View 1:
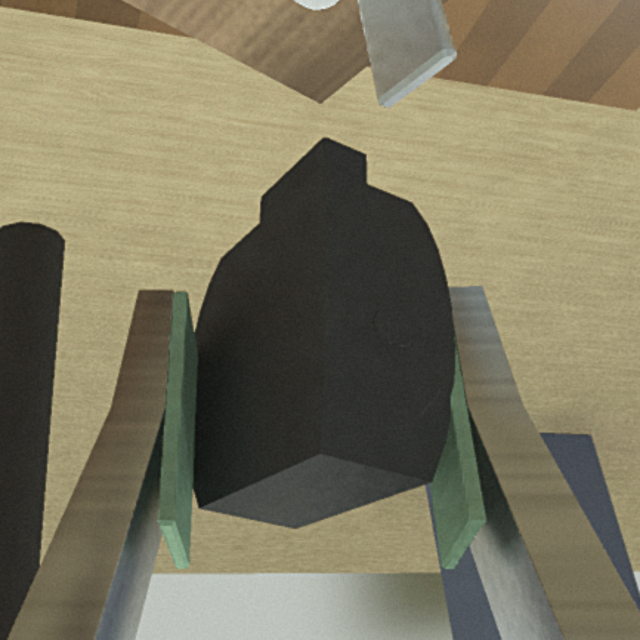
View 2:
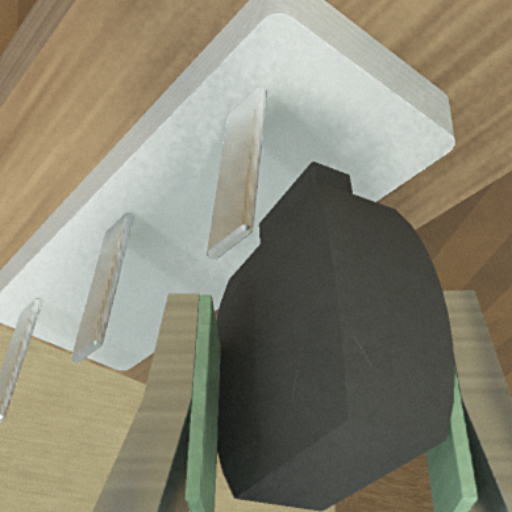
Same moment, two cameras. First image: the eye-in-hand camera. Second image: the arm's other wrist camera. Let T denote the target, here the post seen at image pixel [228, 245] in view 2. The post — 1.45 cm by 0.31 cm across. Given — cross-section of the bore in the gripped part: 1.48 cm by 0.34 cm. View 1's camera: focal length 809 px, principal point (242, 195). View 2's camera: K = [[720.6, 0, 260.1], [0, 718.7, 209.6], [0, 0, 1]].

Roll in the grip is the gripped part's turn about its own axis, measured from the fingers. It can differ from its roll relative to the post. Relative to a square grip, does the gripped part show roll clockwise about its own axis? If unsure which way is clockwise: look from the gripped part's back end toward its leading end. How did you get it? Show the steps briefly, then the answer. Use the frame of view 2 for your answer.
Across its leading end, its midline runs from (283, 193) to (321, 206)
Square in the fingers, that would run from (280, 201) to (324, 198)
So it's rolled about 31° clockwise
Answer: Yes

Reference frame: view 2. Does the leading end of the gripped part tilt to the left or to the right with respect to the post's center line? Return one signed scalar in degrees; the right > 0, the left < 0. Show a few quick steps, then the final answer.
Leading end at (302, 199)
50 mm back along its center line: (332, 464)
If it were straight, that would be at (291, 463)
The difference has a component of 41.7 px to the right
At about 7.1 px/mm, that's 41.7 / 7.1 = 5.9 mm
Its back end leans asin(5.9 / 50) = 7° that way, so its leading end points to the left
Answer: -7

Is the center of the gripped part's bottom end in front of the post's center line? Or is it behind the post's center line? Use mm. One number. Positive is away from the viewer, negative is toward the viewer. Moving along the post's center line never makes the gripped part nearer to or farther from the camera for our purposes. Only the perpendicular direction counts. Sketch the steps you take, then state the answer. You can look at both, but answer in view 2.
View 2: leading end at (302, 199), post at (228, 245)
View 1: leading end at (311, 175), post at (417, 82)
Let g be the gap along the axis, d the offset away from view 2's camera, and s the offset to the right in view 2
s ≈ 13.7 mm
In view 2 it looks -10.1 mm out along the axis: 0.79 g + 0.61 d - 0.04 s = -10.1
In view 1 it looks 10.2 mm out along the axis: 0.75 g - 0.61 d - 0.25 s = 10.2
Solving: g = 2.6 mm, d = -19.1 mm
Answer: -19.1

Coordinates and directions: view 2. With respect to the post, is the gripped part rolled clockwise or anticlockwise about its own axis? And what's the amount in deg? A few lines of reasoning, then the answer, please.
Across its leading end, its midline runs from (283, 193) to (321, 206)
Matched to the post, that would run from (285, 191) to (319, 208)
So it's rolled about 9° anticlockwise
Answer: Anticlockwise, 9°

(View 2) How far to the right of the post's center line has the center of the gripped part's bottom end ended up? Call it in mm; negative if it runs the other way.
13.7

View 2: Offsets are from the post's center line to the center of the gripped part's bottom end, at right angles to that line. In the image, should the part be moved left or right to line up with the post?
Left

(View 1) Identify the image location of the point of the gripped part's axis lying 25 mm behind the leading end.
(309, 313)

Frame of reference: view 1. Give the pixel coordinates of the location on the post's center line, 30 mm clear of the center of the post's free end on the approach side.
(459, 258)

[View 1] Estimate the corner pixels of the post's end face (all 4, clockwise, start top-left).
(382, 104), (447, 55), (454, 59), (389, 108)

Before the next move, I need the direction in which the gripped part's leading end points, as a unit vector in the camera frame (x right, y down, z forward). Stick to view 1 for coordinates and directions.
[0.06, -0.81, 0.58]

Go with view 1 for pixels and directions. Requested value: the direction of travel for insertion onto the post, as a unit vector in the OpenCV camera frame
[-0.06, -0.82, 0.58]

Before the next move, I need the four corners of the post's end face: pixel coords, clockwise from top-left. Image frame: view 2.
(208, 257), (244, 229), (250, 232), (214, 260)

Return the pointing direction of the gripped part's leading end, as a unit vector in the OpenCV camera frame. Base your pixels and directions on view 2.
[-0.05, -0.76, 0.65]

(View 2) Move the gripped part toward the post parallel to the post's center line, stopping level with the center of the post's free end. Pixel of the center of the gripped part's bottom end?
(303, 189)

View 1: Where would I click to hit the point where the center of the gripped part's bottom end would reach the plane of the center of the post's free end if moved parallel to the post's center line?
(309, 163)
